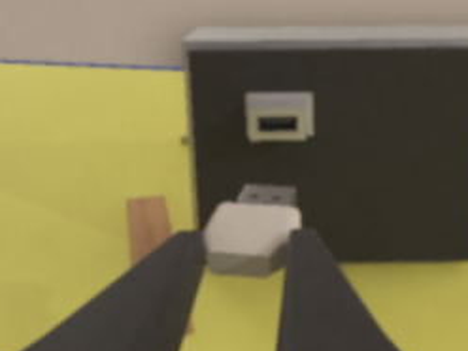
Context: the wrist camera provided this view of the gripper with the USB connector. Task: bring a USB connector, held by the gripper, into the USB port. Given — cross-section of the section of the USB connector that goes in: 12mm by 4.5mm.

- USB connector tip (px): x=271, y=194
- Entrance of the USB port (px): x=277, y=124
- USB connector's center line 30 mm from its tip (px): x=238, y=264
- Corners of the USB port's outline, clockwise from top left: x=257, y=116, x=296, y=116, x=297, y=131, x=258, y=131
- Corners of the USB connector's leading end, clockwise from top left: x=246, y=184, x=295, y=187, x=296, y=203, x=247, y=200
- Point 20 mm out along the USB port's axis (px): x=273, y=141
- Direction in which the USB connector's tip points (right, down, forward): [0.15, -0.41, 0.90]
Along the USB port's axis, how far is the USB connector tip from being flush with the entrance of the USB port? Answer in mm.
Can't tell exactly when looking along the axis: about 42 to 66 mm. A side view would help.
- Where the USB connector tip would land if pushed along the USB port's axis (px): x=283, y=129
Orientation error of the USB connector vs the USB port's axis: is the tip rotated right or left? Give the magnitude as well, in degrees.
Right, 9°
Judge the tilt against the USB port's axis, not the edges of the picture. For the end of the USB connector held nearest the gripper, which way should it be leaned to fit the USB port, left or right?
right
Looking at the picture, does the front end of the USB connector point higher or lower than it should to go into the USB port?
higher
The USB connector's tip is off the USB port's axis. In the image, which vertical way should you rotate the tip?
Down
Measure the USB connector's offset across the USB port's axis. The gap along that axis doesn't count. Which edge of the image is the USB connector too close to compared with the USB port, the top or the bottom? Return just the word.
bottom
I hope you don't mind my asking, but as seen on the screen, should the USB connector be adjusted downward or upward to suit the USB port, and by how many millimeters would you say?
Upward, 2 mm
